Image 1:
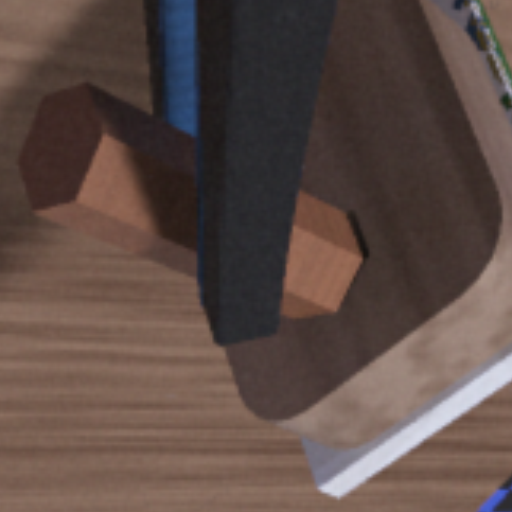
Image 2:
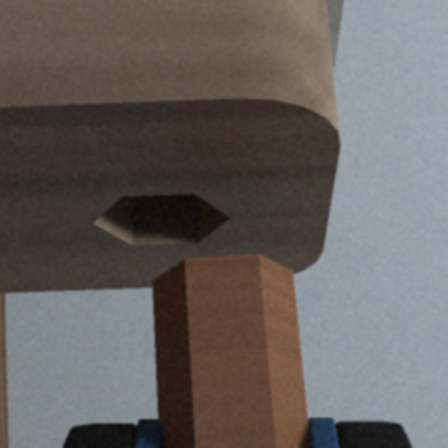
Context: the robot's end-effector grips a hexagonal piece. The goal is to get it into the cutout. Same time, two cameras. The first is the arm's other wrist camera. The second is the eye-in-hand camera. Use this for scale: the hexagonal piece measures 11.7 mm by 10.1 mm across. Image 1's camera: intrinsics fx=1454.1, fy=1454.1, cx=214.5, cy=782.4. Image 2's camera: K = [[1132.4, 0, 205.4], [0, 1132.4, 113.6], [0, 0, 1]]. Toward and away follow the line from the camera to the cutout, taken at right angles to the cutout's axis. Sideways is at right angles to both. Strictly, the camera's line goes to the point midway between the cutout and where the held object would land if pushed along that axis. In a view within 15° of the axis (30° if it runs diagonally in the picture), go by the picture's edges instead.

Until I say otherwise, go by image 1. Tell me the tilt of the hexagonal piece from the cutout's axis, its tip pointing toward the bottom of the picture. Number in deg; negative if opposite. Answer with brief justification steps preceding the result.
Tip at [318, 266]
30 mm back along its center line: [108, 170]
If it were straight, that would be at [118, 149]
The difference has a component of 23.4 px toward the bottom of the picture
At about 11.77 px/mm, that's 23.4 / 11.77 = 2.0 mm
Its tail end leans asin(2.0 / 30) = 4° that way, so its tip points toward the top of the picture
Answer: -4
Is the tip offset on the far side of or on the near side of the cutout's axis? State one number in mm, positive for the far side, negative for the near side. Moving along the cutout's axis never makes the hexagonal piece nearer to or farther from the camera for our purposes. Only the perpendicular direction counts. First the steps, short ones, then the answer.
Image 1: tip at [318, 266], cutout at [325, 260]
Image 2: tip at [222, 276], cutout at [161, 220]
Let g be the gap along the axis, d the offset away from image 1's camera, and s the offset downward in image 1
s ≈ 0.9 mm
In image 1 it looks 0.3 mm out along the axis: 0.69 g + 0.72 d = 0.3
In image 2 it looks 4.9 mm across the axis (right is positive): -0.83 d + 0.56 s = 4.9
Solving: g = 6.0 mm, d = -5.3 mm
Answer: -5.3
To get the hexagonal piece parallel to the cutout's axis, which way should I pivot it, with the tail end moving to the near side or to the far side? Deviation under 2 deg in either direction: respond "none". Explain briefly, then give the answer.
If it were straight, the hexagonal piece would be seen about 44° from end-on
It's seen about 44° from end-on
Its tail end leans 44 - 44 = 0°
Answer: none
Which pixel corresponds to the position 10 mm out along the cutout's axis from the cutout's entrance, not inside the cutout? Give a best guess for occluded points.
[269, 227]
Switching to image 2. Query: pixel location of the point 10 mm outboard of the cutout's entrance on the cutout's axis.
[163, 331]
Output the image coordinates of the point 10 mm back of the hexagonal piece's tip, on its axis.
[231, 398]
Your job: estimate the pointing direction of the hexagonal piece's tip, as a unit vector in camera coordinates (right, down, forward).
[-0.06, -0.89, 0.45]
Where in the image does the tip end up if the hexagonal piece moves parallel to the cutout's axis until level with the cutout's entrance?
[219, 209]
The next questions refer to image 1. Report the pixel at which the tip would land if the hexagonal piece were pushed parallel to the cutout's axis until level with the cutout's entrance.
[352, 286]
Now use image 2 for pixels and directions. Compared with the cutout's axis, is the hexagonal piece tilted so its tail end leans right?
yes
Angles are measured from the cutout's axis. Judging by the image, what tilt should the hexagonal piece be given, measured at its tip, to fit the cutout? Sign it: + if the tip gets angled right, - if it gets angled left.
2°
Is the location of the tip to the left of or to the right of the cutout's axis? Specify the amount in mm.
5.0 mm right
